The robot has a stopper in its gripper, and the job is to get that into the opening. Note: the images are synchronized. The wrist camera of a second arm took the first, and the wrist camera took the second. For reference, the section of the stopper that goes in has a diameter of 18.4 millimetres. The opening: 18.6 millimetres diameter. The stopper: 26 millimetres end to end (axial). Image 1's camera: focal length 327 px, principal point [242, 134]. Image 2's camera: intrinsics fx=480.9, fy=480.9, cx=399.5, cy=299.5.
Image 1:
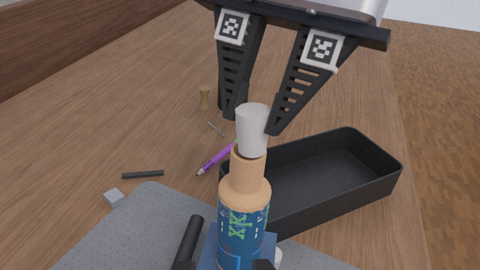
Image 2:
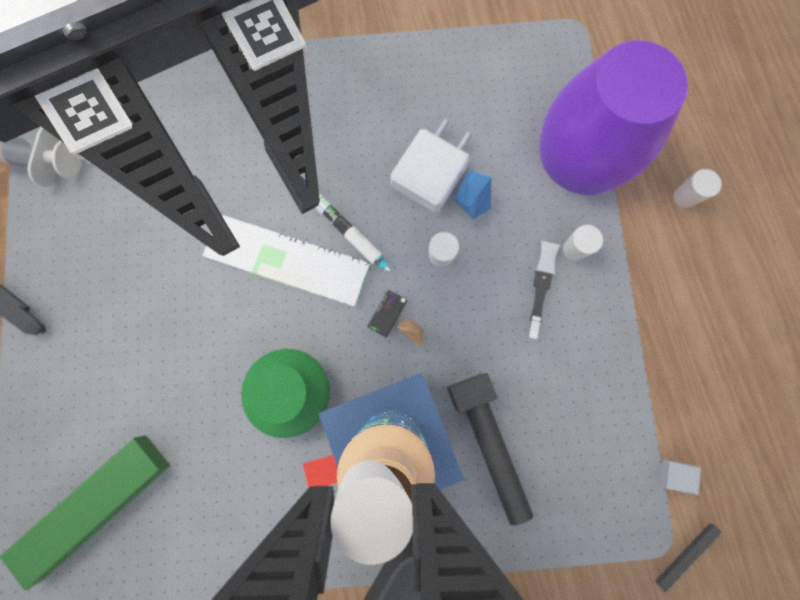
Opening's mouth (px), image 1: [248, 149]
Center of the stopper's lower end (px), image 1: [252, 150]
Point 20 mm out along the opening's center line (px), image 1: [251, 122]
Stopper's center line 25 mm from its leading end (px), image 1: [253, 111]
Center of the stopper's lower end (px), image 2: [368, 489]
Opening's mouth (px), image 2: [382, 497]
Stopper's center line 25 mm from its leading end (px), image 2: [372, 519]
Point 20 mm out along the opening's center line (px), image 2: [379, 517]
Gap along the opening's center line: 3.7 mm
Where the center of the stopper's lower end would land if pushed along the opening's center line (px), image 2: [369, 486]
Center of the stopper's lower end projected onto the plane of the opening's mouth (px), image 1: [251, 155]
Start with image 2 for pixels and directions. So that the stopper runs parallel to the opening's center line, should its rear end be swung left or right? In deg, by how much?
Left, 6.0°
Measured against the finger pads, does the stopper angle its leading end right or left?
Left
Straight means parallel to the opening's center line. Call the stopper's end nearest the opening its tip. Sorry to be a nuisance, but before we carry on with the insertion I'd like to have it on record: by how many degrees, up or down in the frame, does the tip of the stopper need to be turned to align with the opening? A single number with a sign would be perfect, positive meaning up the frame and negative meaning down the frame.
-3.1°
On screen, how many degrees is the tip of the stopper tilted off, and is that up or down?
3.1°, up
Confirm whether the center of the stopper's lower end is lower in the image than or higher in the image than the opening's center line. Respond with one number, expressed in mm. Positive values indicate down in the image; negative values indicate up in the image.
-3.2
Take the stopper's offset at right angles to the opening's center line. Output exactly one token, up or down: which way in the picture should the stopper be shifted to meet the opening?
down
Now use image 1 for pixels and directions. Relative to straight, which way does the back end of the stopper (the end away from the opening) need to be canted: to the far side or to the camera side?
Camera side
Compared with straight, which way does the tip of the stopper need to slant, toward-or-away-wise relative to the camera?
Away from the camera
